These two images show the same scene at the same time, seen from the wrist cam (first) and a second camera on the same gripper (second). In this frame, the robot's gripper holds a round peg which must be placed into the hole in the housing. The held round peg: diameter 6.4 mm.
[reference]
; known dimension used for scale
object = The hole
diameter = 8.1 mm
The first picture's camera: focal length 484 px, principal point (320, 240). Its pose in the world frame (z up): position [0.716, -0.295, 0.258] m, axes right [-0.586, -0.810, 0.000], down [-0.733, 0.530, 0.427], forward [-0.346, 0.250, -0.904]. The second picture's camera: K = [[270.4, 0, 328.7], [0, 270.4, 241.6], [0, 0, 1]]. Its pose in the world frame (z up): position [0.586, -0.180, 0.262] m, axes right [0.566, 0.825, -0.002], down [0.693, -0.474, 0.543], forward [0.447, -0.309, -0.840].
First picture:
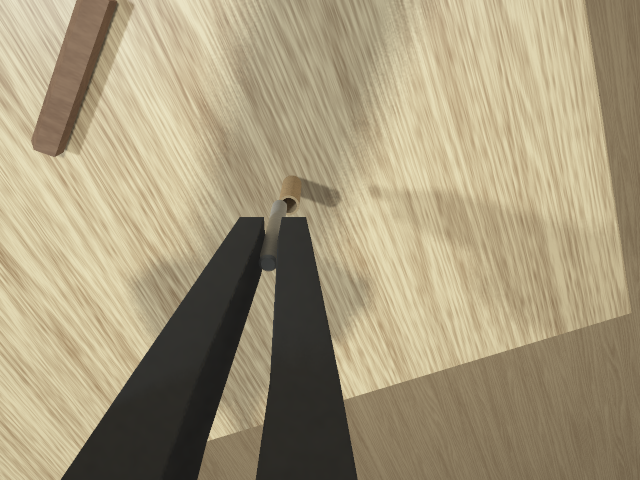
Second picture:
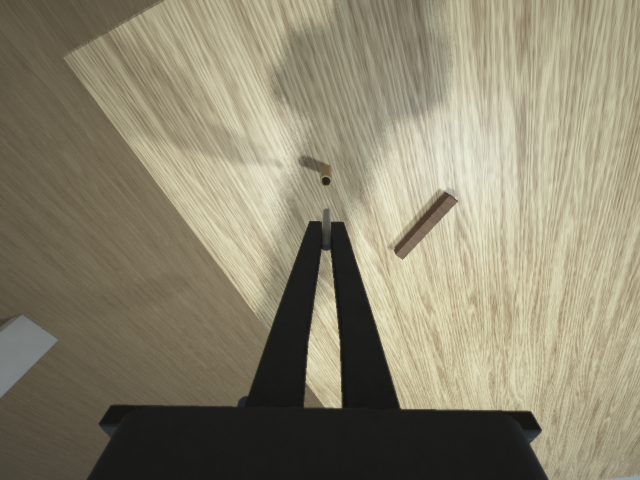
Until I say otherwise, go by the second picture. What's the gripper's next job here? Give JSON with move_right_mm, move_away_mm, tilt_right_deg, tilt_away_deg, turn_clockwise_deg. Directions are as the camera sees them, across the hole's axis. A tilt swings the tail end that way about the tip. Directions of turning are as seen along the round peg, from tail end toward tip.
{"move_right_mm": -1.6, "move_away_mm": -12.7, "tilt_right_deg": 0, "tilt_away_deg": 0, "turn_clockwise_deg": 0}
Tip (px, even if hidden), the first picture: (279, 206)
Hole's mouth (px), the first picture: (288, 205)
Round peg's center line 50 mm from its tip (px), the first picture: (268, 260)
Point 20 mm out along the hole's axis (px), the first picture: (286, 221)
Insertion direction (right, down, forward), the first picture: [0.00, -0.43, 0.90]
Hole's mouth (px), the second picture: (325, 181)
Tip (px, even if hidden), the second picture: (326, 211)
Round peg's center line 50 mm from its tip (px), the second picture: (326, 245)
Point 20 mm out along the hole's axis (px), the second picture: (325, 189)
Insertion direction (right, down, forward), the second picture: [0.00, -0.54, 0.84]
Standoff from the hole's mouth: 33.5 mm
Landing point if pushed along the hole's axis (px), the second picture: (327, 194)
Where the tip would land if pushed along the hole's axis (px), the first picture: (285, 181)
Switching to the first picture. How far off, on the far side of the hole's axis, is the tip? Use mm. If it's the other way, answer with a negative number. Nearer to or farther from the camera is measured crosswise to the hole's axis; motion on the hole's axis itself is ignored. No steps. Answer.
-12.2
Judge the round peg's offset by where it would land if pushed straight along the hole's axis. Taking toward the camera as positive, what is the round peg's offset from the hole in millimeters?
12.2 mm
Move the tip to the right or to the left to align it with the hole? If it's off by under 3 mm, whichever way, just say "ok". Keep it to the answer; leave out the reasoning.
Right
